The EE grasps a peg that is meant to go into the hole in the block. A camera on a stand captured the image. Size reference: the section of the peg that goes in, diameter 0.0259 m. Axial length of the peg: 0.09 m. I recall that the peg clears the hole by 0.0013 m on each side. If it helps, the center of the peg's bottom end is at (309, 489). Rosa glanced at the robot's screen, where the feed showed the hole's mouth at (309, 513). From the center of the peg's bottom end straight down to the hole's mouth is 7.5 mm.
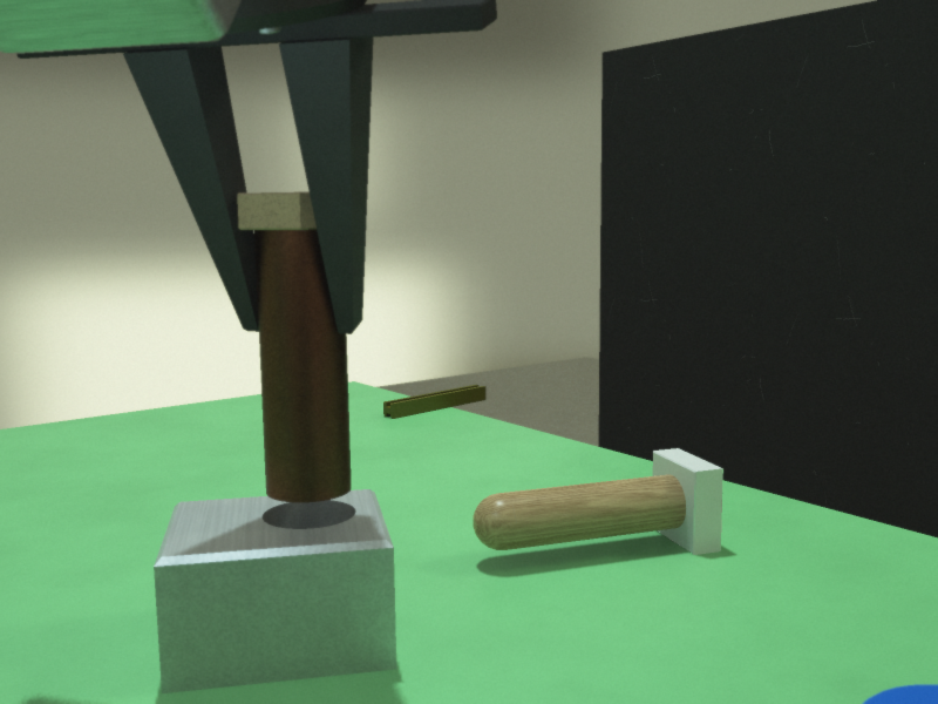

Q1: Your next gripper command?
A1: It's lined up and straight, so push it straight in.

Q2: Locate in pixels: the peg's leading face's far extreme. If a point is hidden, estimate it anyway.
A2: (308, 478)

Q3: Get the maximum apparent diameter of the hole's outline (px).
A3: 94 px

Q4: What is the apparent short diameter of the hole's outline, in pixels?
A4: 29 px

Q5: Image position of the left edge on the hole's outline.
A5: (262, 516)

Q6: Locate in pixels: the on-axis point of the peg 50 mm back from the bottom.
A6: (303, 328)

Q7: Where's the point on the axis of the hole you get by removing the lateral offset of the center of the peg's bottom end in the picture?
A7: (308, 489)

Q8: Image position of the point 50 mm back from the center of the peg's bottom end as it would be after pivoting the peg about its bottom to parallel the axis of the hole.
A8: (303, 328)

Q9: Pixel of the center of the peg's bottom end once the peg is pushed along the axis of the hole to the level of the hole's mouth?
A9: (310, 513)
